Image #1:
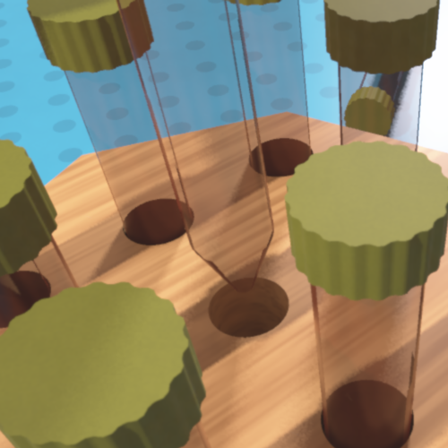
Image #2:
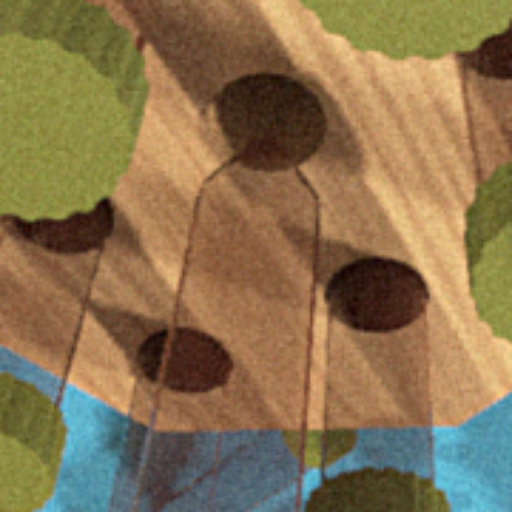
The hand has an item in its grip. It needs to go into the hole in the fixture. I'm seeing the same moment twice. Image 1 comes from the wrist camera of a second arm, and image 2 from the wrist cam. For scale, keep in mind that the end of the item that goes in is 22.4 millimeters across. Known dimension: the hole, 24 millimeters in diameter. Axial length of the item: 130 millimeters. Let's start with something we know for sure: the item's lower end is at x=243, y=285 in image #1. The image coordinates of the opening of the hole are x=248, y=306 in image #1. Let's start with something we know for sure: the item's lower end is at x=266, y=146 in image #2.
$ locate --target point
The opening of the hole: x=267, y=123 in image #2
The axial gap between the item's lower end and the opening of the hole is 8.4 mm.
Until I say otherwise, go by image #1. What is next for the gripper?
It's lined up and straight, so push it straight in.
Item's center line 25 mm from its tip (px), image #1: x=228, y=218
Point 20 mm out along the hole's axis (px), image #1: x=238, y=257
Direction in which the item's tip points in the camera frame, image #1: [0.04, 0.61, 0.79]
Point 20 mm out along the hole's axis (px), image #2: x=260, y=182
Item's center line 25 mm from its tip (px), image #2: x=255, y=226
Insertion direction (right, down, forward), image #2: [0.11, -0.72, 0.69]
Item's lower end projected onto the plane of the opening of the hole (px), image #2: x=269, y=123
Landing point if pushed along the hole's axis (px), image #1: x=248, y=305
